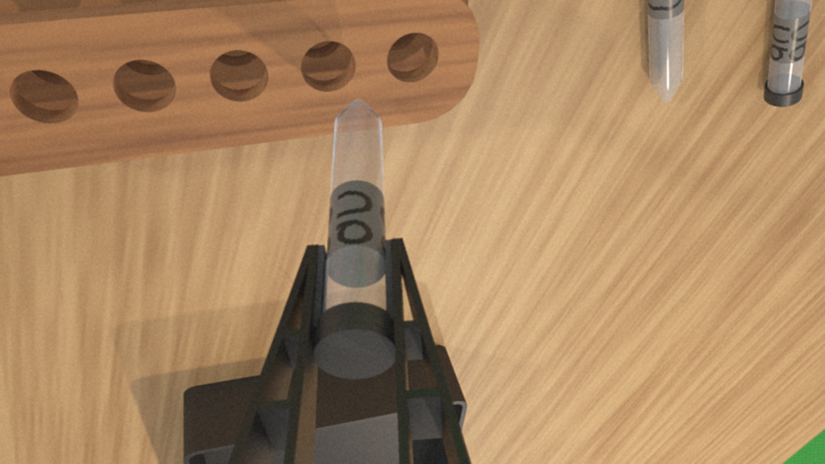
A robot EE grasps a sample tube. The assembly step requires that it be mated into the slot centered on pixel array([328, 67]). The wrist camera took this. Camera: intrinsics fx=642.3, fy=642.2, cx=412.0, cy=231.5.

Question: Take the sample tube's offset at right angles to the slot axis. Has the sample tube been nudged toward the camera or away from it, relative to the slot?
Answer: Away from it
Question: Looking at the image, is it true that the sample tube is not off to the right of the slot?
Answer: No
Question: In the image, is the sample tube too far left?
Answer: No
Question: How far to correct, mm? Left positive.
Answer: 4.3 mm
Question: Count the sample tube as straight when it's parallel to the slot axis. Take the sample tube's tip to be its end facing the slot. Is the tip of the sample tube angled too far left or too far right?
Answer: Too far right
